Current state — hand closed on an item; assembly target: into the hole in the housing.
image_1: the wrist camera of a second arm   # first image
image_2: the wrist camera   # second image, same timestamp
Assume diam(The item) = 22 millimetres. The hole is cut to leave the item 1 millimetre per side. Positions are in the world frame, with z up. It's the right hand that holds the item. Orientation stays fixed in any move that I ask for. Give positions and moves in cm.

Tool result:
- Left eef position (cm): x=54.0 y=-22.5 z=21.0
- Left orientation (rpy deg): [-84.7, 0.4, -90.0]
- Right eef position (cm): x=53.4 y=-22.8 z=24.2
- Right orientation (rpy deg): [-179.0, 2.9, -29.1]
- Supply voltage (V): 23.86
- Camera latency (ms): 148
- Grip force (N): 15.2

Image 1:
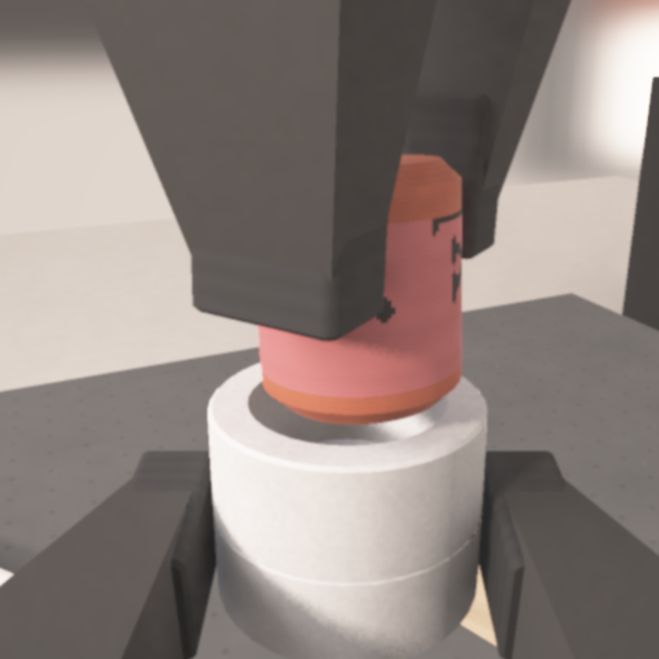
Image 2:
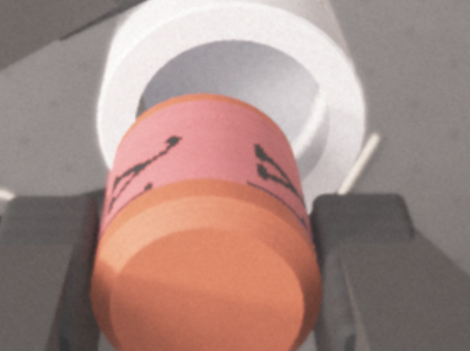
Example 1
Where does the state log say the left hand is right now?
x=54.0 y=-22.5 z=21.0
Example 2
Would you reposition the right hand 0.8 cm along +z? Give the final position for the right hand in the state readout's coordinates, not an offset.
x=53.4 y=-22.8 z=25.0
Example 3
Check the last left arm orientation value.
[-84.7, 0.4, -90.0]
